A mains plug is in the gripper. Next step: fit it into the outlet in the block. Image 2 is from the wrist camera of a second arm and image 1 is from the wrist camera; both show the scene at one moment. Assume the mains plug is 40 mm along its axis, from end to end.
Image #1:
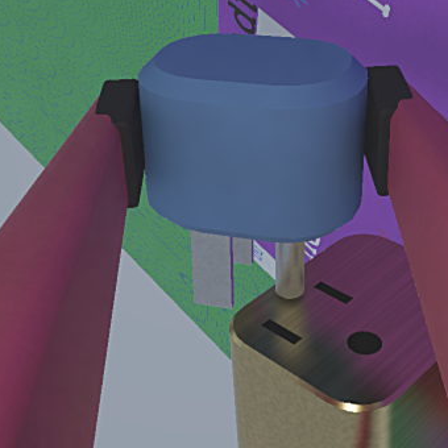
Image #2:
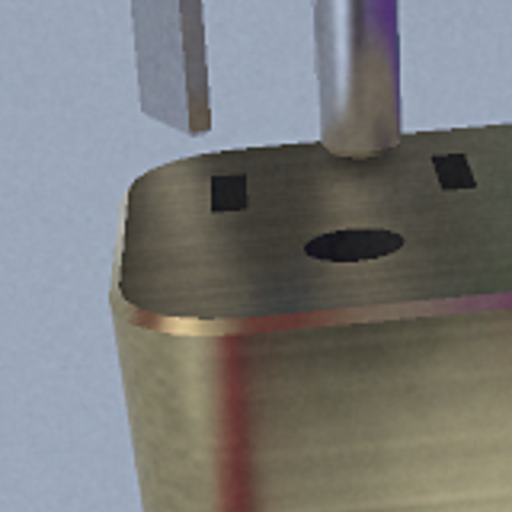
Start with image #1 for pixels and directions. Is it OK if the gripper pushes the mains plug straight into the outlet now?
No. Tilt the mains plug's tail end 2 degrees nearer to the camera, pivoting on its tip. Twist it 29 degrees clockwise, as seen from its tail end. Move the mains plug 12.4 mm to the right and 9.4 mm nearer to the camera. Then push it straight in.

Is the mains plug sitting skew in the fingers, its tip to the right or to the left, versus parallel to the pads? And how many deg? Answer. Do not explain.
Left, 2 degrees

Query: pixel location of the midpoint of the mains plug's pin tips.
(254, 286)

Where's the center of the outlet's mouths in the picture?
(333, 325)

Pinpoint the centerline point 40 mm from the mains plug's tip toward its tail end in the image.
(251, 59)

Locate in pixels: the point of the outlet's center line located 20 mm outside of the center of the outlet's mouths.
(333, 216)

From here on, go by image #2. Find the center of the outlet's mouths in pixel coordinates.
(347, 210)

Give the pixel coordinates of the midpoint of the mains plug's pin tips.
(309, 126)

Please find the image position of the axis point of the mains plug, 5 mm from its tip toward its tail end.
(305, 41)

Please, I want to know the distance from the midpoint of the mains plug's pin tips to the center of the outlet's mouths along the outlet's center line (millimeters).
0.4 mm

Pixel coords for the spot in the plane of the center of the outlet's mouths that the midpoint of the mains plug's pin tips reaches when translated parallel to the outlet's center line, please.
(310, 133)

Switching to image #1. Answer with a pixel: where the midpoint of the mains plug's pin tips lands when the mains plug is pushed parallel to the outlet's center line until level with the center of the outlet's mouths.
(254, 288)
